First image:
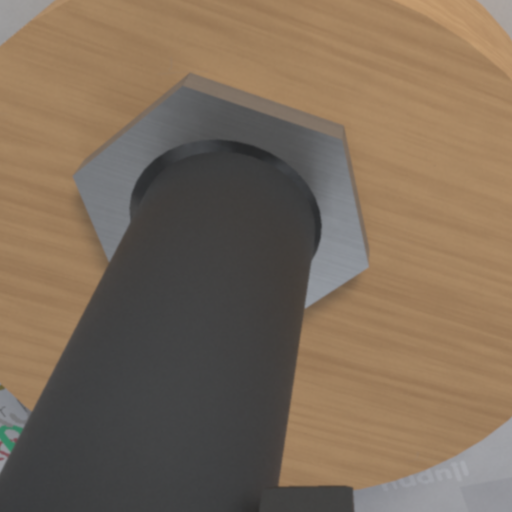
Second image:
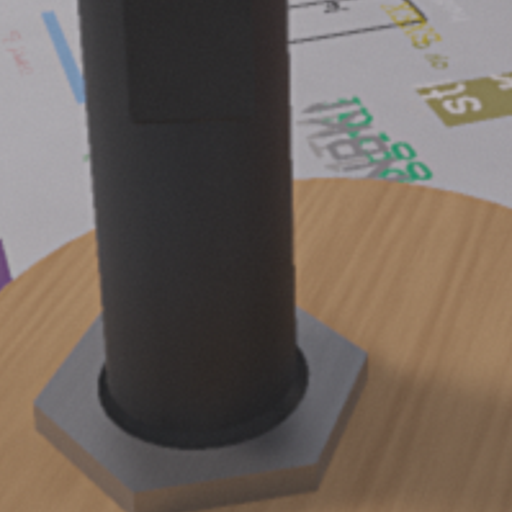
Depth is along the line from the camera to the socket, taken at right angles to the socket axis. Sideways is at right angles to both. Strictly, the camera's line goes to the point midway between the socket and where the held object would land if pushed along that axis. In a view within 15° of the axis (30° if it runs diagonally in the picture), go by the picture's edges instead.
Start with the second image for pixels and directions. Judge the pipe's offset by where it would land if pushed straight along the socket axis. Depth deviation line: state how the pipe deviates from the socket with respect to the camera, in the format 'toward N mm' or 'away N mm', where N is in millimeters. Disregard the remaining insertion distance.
away 0.9 mm
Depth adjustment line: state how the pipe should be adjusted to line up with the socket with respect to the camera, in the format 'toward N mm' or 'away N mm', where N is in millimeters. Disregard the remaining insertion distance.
toward 0.9 mm
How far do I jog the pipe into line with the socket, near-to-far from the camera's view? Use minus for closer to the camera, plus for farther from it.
-0.9 mm
